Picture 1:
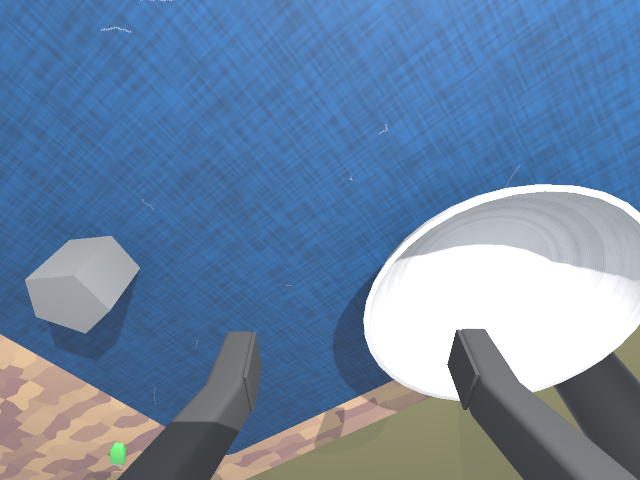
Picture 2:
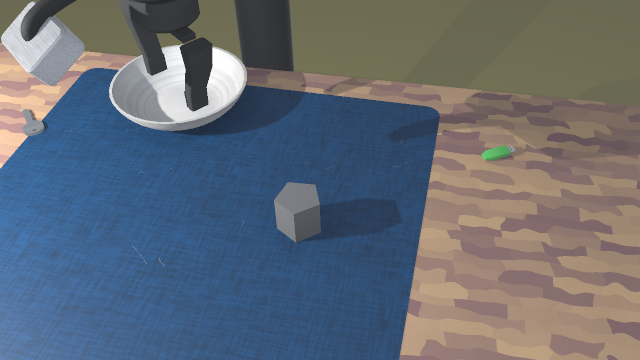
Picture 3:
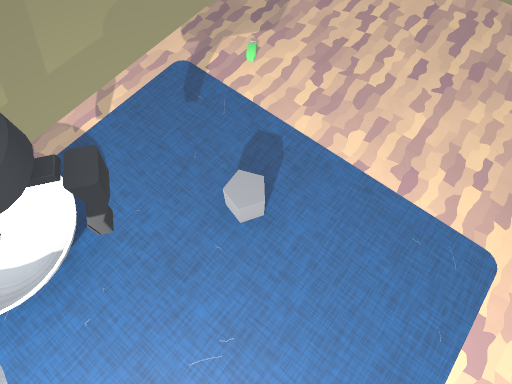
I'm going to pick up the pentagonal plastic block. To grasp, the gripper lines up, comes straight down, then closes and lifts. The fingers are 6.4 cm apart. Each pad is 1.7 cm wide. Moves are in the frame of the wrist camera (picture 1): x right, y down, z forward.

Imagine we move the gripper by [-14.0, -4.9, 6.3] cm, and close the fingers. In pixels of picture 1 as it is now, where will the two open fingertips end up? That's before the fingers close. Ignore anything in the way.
[5, 216] and [130, 214]

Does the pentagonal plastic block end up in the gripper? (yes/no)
no
